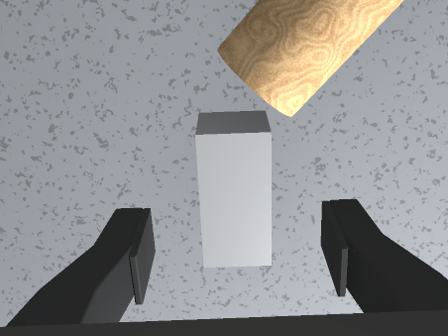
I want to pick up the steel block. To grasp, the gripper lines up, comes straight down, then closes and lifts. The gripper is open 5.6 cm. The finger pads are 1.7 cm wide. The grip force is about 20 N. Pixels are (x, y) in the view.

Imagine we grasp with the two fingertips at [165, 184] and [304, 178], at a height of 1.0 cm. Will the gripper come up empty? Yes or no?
No
